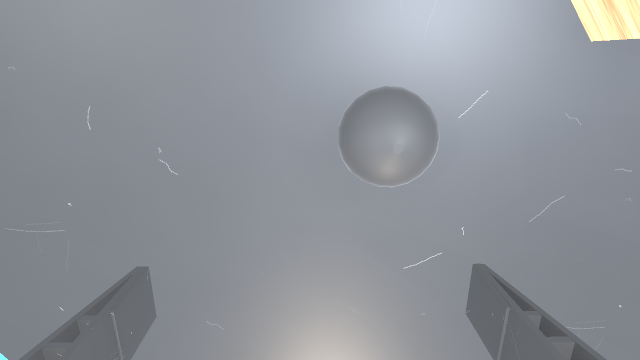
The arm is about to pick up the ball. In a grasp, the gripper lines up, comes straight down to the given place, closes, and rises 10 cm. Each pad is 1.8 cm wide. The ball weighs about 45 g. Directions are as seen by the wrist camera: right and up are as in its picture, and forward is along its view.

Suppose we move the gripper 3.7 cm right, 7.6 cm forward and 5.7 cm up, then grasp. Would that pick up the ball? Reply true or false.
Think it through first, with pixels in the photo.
Open fingertips: (292, 135) and (481, 135)
Their height above the table: 3.1 cm
Way in: clear.
The fingers overlap it by 2.1 cm from their tips.
Width at the pads: 5.0 cm
Once gripped, the pads press on it about 10° from head-on.
Weight: about 45 g
Center of mass: (387, 137), 0.2 cm horizontally from the middle of where it's gripped
The pads can hold that.
Answer: true
